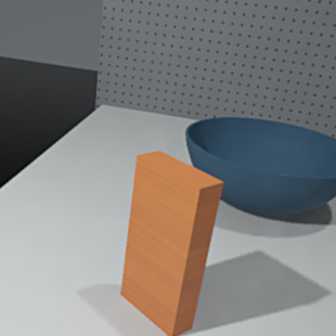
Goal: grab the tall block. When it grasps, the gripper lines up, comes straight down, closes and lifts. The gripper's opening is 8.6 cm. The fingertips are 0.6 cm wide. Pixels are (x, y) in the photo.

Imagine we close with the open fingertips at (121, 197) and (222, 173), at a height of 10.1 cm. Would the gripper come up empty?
No
